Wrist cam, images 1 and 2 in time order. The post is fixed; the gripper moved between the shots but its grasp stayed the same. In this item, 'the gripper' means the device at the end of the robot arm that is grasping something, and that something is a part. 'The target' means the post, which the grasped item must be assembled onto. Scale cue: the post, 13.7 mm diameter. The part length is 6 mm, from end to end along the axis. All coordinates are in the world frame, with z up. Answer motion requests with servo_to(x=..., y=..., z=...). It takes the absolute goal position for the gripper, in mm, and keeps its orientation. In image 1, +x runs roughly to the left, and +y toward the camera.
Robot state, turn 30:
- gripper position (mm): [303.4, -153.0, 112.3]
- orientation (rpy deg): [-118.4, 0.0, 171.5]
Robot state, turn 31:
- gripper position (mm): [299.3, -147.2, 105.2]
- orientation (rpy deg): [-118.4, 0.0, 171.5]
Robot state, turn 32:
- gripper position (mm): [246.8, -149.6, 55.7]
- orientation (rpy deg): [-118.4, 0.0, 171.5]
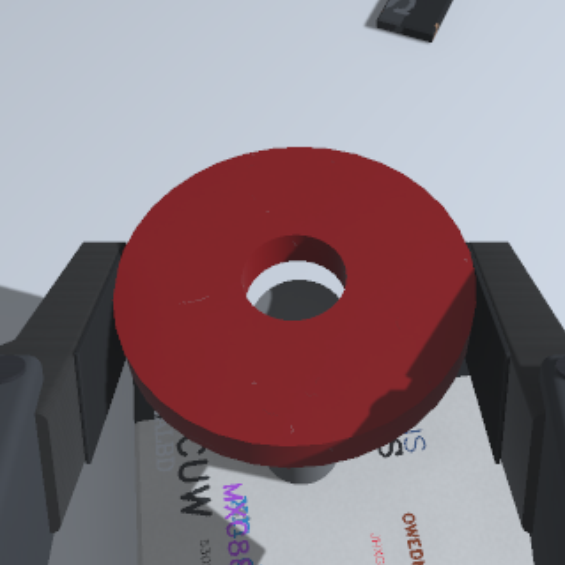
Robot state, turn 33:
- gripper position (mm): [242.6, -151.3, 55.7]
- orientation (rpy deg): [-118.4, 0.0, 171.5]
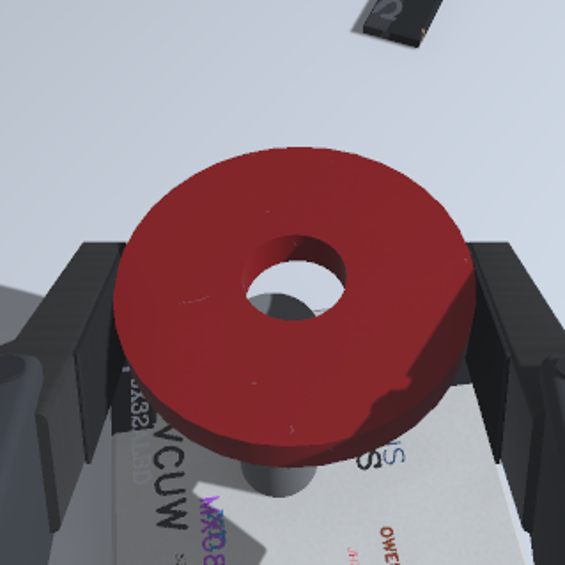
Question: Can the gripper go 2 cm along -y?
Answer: servo_to(x=242.6, y=-171.3, z=55.7)
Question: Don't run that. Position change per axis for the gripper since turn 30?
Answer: [-60.8, 1.7, -56.6]
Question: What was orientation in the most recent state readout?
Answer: [-118.4, 0.0, 171.5]
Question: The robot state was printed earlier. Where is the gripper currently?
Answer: [242.6, -151.3, 55.7]
